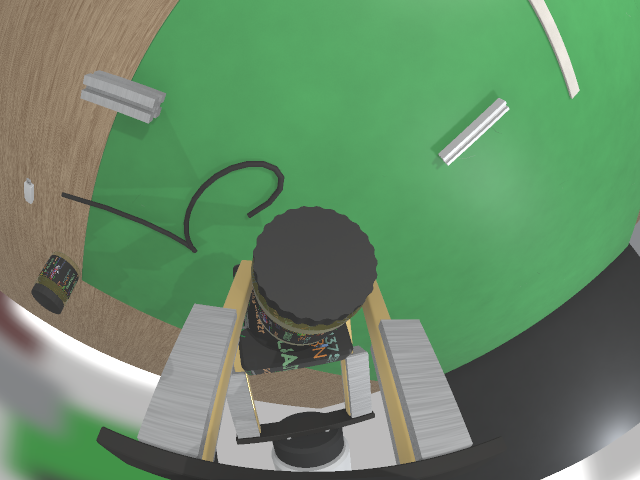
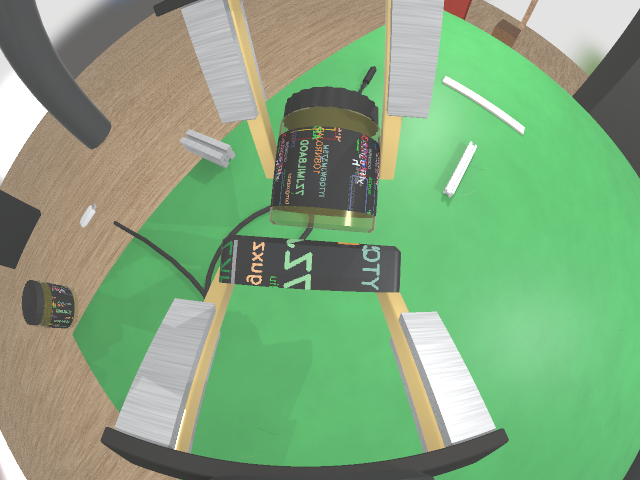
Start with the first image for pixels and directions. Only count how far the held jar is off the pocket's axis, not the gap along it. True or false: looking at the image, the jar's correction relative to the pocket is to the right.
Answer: False
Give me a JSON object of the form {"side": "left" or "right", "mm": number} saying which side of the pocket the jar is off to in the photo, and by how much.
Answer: {"side": "right", "mm": 8}
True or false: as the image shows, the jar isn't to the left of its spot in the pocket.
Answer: True
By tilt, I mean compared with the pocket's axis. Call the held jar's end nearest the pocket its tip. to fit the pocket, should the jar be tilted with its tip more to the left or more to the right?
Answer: right
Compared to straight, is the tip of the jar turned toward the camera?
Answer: No
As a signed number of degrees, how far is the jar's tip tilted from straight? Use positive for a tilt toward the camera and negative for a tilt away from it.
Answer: -9°
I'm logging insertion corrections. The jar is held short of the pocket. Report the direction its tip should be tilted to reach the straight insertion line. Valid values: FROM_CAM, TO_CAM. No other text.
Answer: TO_CAM
